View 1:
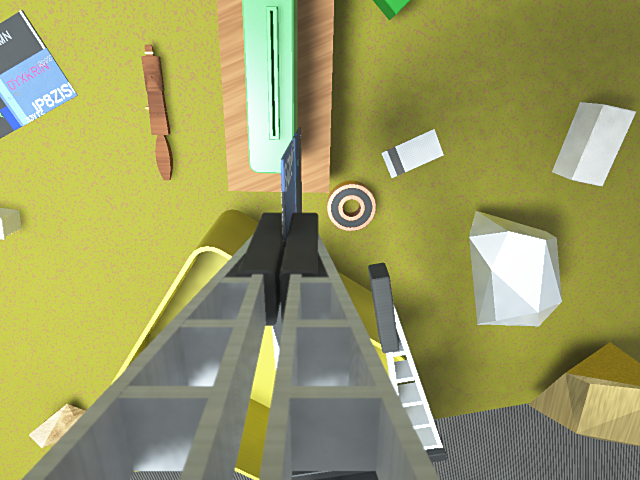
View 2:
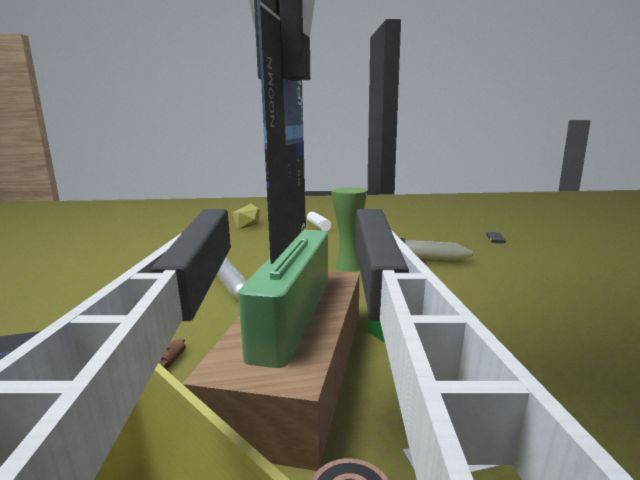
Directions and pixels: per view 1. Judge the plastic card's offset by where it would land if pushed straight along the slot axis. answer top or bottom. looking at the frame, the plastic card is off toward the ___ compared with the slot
bottom
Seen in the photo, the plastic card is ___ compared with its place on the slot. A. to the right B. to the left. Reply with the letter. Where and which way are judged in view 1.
A
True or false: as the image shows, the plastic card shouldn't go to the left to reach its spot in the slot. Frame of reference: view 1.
False
